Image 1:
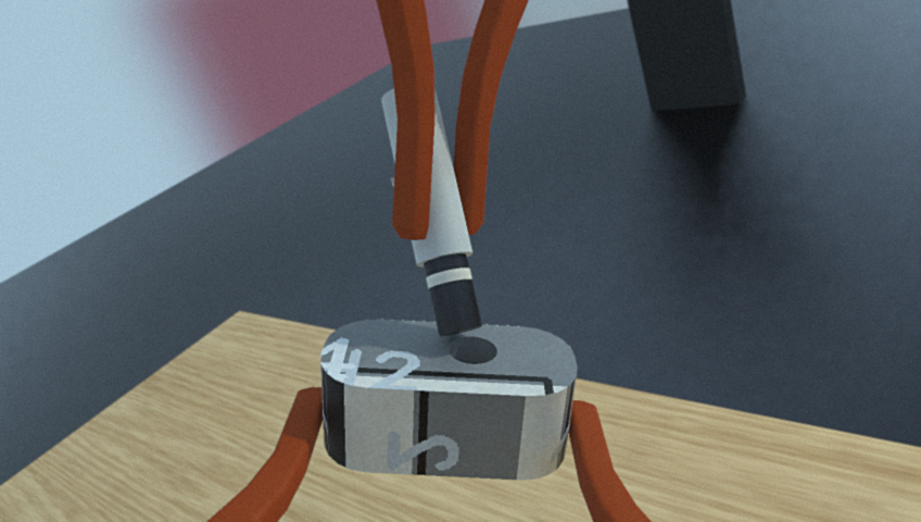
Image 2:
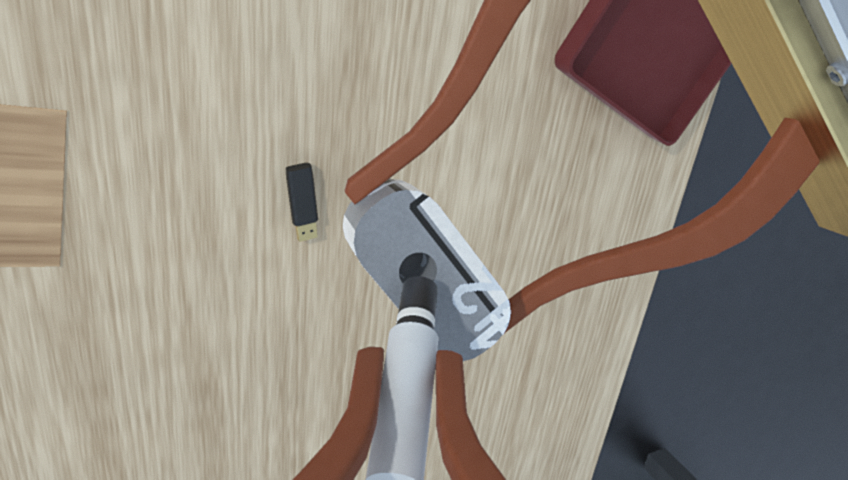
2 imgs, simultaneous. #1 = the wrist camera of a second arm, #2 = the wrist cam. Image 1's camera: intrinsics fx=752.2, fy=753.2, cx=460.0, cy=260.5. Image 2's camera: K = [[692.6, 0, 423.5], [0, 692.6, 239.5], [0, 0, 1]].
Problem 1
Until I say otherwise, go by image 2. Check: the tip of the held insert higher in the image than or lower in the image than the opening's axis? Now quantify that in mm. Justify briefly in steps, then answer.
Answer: Leading end at (420, 287), opening at (418, 271)
Gap along the axis ≈ 2.2 mm
Pushed straight in, it lands at (417, 284)
Its miss has a component of 12.5 px toward the bottom of the picture
Scale that way ≈ 4.84 px/mm
Offset = 12.5 / 4.84 = 2.6 mm
Final answer: lower, 2.6 mm
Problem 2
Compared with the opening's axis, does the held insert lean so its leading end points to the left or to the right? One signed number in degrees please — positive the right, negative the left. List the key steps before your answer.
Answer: Leading end at (420, 287)
30 mm back along its center line: (401, 426)
If it were straight, that would be at (465, 342)
The difference has a component of 53.4 px to the left
At about 6.05 px/mm, that's 53.4 / 6.05 = 8.8 mm
Its rear end leans asin(8.8 / 30) = 17° that way, so its leading end points to the right
Final answer: 17
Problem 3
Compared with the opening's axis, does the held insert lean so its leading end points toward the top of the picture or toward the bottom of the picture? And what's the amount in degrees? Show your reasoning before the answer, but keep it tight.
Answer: Leading end at (420, 287)
30 mm back along its center line: (401, 426)
If it were straight, that would be at (465, 342)
The difference has a component of 95.8 px toward the bottom of the picture
At about 5.75 px/mm, that's 95.8 / 5.75 = 16.7 mm
Its rear end leans asin(16.7 / 30) = 34° that way, so its leading end points toward the top of the picture
Final answer: up, 34 degrees
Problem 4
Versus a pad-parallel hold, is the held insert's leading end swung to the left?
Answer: no
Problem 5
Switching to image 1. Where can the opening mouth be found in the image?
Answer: (472, 349)
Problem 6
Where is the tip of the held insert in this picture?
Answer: (460, 331)
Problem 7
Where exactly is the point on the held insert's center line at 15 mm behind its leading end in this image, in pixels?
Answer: (440, 240)
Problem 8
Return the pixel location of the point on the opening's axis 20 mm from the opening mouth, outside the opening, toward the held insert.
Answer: (480, 234)
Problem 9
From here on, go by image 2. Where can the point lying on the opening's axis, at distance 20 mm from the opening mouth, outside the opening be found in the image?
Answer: (445, 302)
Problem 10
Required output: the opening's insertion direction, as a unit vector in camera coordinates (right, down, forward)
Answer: [-0.24, -0.22, 0.95]
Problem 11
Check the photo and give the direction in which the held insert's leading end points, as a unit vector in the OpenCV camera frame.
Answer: [0.10, -0.73, 0.68]
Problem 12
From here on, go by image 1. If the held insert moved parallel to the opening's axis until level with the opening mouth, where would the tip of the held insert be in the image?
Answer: (460, 343)
